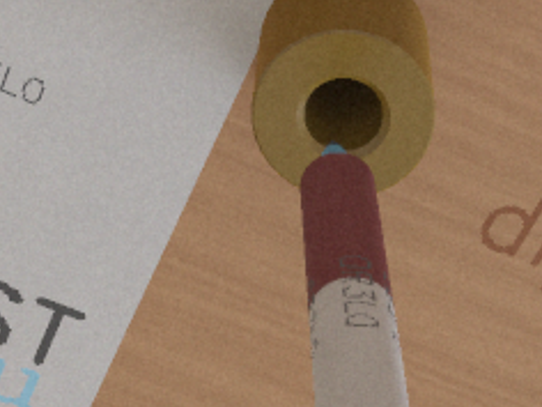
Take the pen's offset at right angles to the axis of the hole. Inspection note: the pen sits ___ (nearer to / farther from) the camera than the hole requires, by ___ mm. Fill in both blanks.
Farther from, 1 mm
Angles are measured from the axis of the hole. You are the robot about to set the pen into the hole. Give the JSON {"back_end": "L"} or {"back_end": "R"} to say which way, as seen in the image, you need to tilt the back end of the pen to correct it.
{"back_end": "L"}
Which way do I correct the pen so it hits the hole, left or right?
right
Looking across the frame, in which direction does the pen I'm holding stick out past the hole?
To the left.
